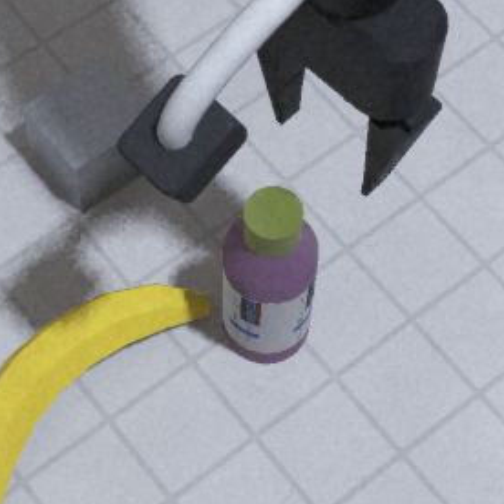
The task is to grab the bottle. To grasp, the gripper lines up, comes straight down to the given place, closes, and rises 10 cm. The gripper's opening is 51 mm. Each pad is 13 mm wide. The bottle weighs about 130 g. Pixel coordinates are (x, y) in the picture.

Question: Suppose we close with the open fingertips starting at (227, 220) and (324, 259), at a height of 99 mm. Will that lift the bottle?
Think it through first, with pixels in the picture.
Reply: Way in: clear.
The fingers overlap it by 28 mm from their tips.
Width at the pads: 35 mm
Once gripped, the pads press on it about 30° from head-on.
Weight: about 130 g
Center of mass: (268, 280), 1 mm horizontally from the middle of where it's gripped
The pads can hold that.
Answer: Yes.
